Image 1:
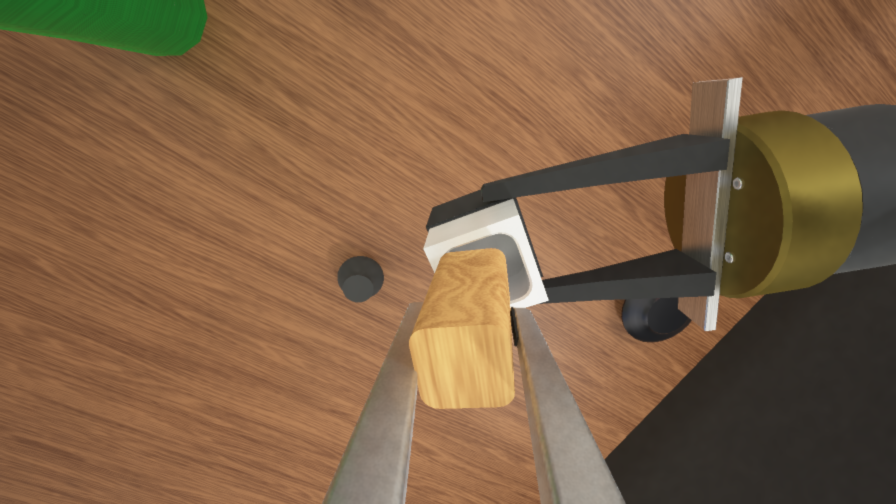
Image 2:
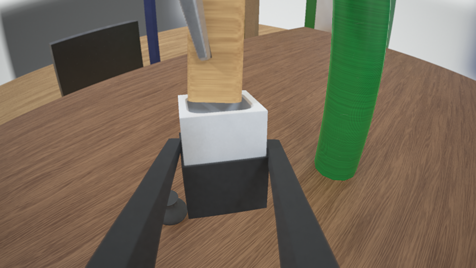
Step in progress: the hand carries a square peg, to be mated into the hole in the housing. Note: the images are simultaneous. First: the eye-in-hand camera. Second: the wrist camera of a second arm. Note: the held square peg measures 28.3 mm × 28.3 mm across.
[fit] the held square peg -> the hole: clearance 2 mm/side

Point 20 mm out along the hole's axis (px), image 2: (216, 64)
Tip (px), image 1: (474, 280)
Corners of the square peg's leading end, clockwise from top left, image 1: (437, 253), (504, 246), (510, 307), (447, 312)
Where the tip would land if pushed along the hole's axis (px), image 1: (474, 279)
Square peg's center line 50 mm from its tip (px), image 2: (217, 5)
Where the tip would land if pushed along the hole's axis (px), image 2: (215, 99)
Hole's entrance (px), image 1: (487, 275)
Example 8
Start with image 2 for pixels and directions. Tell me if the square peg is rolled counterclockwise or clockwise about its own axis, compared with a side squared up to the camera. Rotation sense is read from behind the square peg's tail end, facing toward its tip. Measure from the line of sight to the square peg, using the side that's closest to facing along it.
Clockwise
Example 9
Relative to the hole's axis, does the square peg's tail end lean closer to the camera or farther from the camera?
Farther
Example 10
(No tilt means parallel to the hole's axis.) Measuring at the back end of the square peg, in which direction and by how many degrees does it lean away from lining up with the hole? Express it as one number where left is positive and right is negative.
-3°
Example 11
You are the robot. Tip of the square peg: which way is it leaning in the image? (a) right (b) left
b
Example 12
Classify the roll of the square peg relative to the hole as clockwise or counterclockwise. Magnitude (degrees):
Clockwise, 13°
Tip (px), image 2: (215, 96)
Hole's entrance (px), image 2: (217, 101)
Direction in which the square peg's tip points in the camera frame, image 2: [-0.03, 0.94, 0.34]
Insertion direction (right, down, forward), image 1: [0.06, -0.39, 0.92]
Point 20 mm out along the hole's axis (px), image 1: (488, 298)
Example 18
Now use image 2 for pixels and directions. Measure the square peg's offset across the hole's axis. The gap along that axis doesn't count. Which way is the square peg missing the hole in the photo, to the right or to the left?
It's missing it to the left.
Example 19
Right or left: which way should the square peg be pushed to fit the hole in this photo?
It should be pushed to the right.
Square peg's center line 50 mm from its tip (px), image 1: (464, 350)
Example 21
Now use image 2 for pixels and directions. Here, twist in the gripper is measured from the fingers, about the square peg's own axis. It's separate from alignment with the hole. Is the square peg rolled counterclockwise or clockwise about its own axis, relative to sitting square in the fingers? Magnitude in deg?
Counterclockwise, 12°
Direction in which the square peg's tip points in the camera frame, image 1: [0.12, -0.36, 0.92]
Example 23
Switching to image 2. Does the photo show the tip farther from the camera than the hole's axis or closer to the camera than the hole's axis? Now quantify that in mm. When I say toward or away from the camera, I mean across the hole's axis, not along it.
Farther, 5.7 mm
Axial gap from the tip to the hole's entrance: 1.4 mm
